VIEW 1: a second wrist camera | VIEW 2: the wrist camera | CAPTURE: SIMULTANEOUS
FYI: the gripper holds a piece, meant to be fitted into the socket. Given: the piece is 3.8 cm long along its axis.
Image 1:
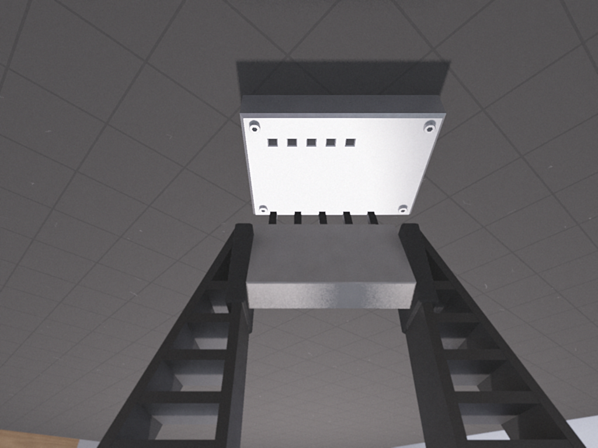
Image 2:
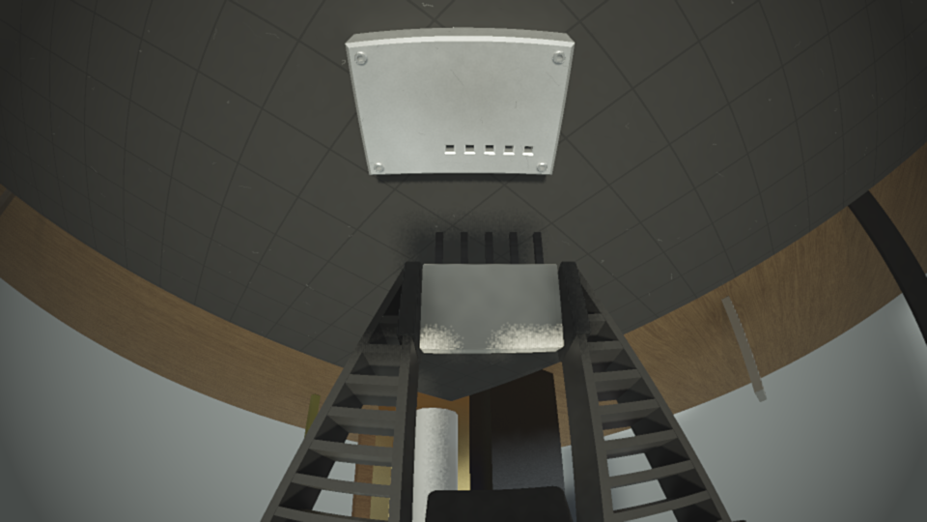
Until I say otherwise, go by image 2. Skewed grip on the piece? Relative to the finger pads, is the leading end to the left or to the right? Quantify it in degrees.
0°

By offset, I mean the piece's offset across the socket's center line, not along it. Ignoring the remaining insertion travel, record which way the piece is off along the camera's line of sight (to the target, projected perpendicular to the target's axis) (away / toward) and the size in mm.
Away, 4.4 mm

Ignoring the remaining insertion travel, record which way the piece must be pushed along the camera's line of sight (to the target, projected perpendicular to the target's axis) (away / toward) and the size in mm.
Toward, 4.4 mm

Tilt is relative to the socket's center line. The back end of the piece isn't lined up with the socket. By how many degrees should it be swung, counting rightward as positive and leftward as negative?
+2°

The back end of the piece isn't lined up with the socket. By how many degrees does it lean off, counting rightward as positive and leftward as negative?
-2°

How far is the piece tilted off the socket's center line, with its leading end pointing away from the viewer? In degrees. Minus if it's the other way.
-17

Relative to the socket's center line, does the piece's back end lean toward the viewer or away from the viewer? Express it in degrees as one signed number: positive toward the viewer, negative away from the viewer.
-17
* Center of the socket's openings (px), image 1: [311, 142]
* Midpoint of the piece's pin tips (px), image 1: [322, 214]
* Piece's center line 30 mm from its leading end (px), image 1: [328, 274]
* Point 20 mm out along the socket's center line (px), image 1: [312, 176]
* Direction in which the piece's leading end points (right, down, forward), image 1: [0.00, -0.55, 0.83]
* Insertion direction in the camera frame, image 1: [0.00, -0.77, 0.63]
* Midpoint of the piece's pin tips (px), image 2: [488, 233]
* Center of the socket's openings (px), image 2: [489, 149]
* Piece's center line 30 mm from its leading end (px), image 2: [491, 324]
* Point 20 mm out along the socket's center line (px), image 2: [492, 179]
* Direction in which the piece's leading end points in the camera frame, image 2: [0.00, -0.93, 0.38]
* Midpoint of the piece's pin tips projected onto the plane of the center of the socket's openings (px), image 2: [483, 158]
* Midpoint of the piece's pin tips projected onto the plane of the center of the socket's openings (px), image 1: [317, 133]

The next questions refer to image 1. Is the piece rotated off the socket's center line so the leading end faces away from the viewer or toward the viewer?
Away

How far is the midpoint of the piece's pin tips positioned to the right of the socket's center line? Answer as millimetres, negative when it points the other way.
2.7

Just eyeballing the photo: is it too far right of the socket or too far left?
It's too far right.
